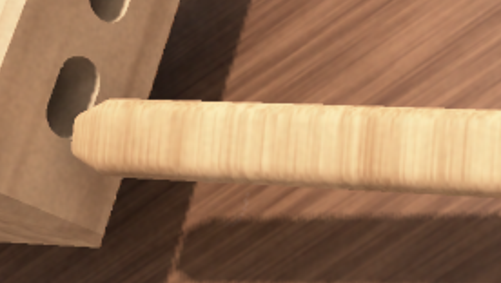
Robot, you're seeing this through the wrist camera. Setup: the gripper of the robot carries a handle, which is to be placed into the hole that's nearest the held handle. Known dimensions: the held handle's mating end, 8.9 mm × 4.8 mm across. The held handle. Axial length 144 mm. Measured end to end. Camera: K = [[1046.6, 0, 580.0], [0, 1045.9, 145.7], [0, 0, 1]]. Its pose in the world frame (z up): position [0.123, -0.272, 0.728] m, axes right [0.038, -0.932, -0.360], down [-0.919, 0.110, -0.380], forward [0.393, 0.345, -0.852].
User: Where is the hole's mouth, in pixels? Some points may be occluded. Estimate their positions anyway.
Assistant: (73, 97)

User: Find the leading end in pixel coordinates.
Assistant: (82, 136)

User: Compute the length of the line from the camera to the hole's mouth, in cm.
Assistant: 13.5 cm

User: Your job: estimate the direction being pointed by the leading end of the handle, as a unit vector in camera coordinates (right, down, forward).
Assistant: [-0.96, -0.04, 0.29]

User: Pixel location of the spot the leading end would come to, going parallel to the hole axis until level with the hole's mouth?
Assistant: (73, 136)

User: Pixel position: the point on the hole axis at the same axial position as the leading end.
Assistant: (82, 96)

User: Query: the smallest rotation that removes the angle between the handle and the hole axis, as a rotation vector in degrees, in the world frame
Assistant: [-7, 1, -1]

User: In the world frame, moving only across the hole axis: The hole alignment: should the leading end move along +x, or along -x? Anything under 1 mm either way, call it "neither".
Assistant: +x

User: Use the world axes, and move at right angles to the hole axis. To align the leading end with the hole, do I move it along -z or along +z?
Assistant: +z

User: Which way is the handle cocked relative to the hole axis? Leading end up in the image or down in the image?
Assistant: Up

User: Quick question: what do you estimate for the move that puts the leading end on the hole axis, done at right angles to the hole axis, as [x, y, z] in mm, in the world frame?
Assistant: [4.2, -0.5, 1.6]

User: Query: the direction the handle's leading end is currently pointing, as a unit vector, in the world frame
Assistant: [0.11, 0.99, 0.11]

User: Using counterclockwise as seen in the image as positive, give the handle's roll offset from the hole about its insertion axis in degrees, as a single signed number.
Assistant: 16.5

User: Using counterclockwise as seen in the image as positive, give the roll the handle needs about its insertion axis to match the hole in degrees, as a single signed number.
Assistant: -16.5

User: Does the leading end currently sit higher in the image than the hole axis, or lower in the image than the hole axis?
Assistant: Lower

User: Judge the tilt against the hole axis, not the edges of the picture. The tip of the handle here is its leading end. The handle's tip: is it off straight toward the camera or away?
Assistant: Toward, by 6.3°.

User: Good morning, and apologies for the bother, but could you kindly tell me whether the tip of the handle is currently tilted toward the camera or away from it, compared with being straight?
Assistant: Toward

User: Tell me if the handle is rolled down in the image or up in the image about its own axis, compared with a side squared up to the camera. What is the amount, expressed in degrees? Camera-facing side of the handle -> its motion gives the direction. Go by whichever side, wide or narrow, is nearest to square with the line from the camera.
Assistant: 4.4° up
